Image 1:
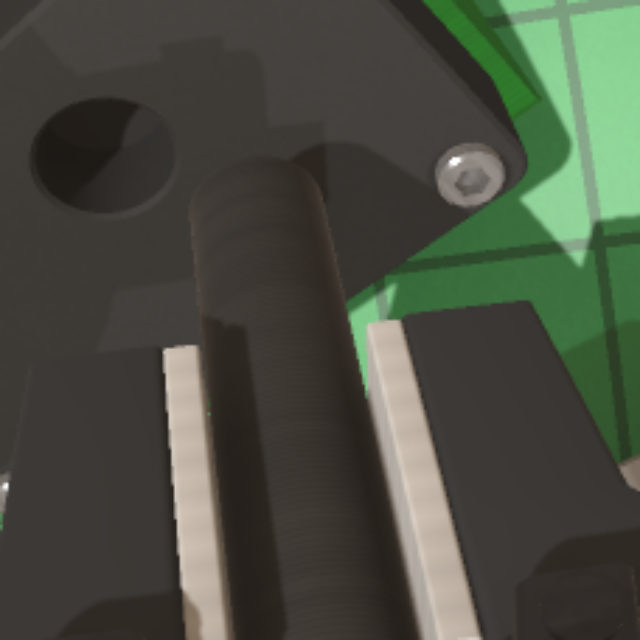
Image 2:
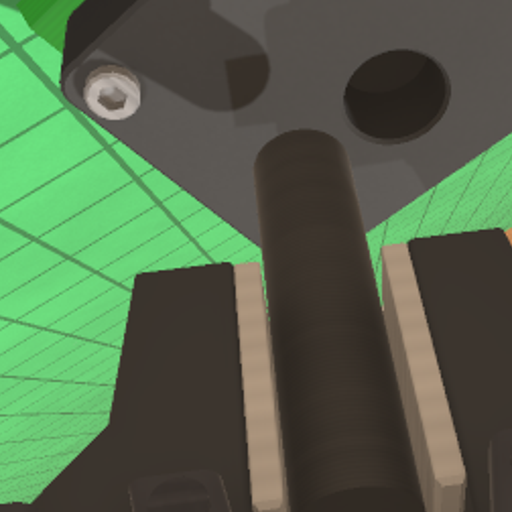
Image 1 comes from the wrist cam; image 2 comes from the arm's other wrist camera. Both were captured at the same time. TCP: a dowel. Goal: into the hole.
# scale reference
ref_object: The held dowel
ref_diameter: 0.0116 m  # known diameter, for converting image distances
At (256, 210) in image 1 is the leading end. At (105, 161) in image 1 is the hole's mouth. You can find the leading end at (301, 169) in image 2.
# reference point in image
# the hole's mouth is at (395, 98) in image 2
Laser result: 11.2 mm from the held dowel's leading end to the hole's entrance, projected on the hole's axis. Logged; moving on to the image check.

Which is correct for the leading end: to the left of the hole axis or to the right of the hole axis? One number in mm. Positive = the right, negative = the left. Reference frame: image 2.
-13
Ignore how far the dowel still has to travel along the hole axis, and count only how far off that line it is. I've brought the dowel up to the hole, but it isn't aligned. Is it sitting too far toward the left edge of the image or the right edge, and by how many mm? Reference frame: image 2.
The left edge, 13 mm
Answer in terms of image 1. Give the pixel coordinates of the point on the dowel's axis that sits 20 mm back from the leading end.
(282, 370)
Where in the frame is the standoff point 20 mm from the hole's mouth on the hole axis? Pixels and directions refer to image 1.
(109, 300)
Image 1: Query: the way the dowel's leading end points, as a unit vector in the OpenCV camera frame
[-0.11, -0.74, 0.66]
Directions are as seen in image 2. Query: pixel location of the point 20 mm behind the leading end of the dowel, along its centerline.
(320, 287)
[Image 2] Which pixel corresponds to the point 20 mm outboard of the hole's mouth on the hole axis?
(424, 199)
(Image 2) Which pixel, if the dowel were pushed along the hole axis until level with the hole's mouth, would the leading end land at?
(293, 114)
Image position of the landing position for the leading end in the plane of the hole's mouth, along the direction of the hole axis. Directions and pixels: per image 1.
(244, 137)
